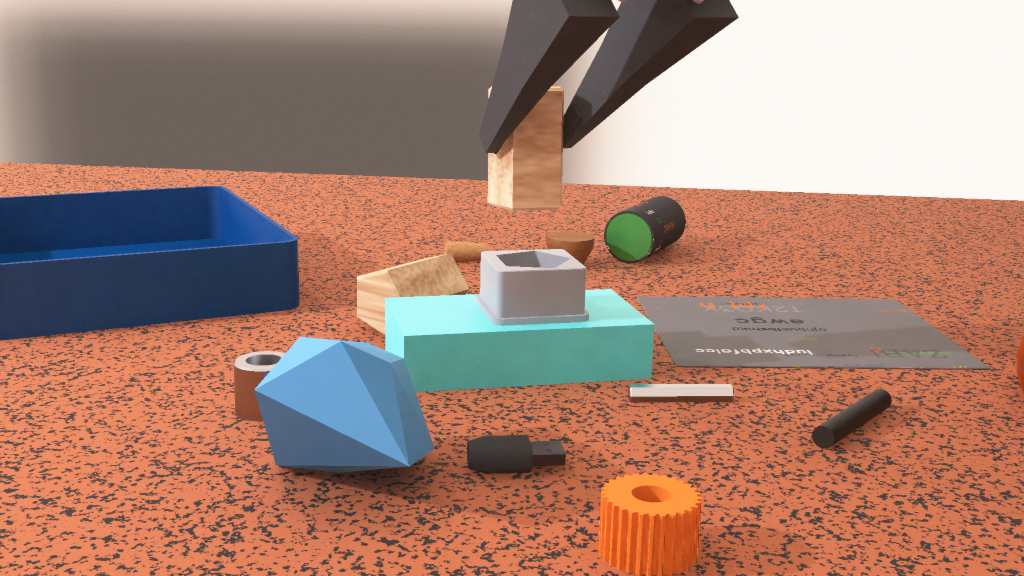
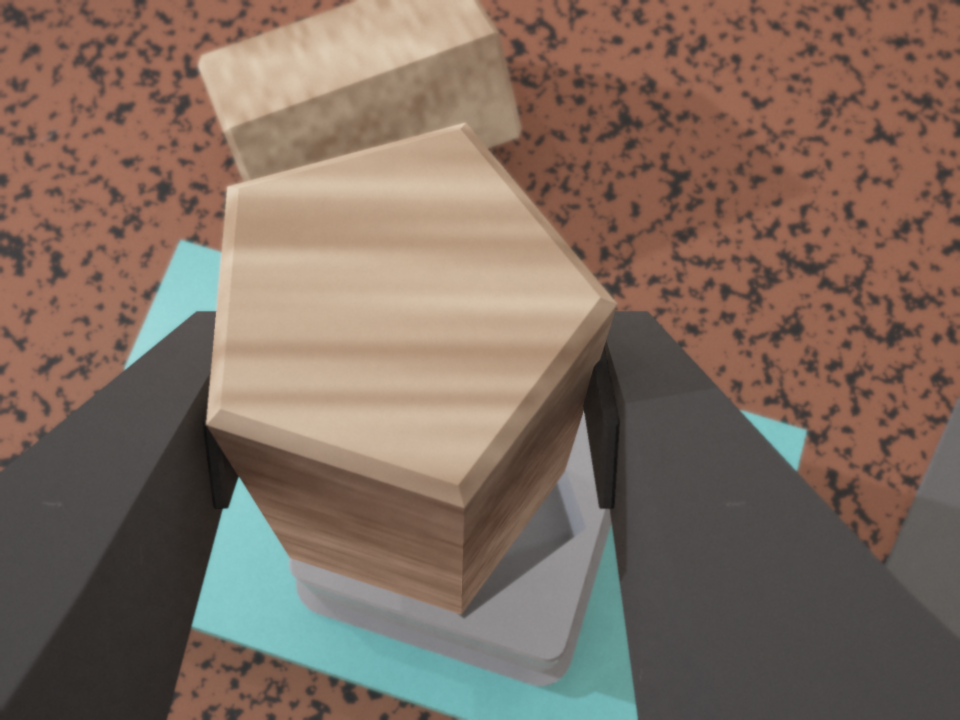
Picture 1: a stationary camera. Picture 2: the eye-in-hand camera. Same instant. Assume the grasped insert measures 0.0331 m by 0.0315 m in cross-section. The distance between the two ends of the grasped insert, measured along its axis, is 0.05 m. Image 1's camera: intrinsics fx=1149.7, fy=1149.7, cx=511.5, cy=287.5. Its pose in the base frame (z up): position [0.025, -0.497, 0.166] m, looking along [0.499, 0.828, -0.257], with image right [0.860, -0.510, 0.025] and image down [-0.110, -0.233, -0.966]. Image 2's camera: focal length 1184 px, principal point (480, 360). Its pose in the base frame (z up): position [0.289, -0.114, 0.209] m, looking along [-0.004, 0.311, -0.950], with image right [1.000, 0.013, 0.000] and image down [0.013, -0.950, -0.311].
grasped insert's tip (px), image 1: (528, 206)
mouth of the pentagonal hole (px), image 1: (532, 259)
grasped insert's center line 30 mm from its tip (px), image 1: (529, 135)
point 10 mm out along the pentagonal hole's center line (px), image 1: (533, 237)
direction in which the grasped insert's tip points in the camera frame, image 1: [-0.01, 0.98, 0.20]
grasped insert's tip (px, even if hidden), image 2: (416, 473)
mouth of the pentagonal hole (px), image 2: (464, 489)
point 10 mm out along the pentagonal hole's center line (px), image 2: (463, 473)
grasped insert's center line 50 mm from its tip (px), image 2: (396, 298)
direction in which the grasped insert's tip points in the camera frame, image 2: [-0.02, 0.36, 0.93]
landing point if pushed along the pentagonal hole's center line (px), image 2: (425, 513)
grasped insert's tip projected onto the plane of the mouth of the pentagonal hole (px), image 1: (526, 262)
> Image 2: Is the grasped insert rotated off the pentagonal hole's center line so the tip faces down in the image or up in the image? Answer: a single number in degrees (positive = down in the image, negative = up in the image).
3
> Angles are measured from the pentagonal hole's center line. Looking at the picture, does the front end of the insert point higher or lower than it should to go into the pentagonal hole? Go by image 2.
lower
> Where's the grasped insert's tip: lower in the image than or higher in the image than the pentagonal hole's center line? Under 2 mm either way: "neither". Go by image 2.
lower
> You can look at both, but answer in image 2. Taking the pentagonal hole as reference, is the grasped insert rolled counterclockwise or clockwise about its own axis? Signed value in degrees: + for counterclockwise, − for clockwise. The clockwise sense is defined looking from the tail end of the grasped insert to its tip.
18
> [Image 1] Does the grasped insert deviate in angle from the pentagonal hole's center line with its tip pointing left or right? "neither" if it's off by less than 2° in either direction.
neither
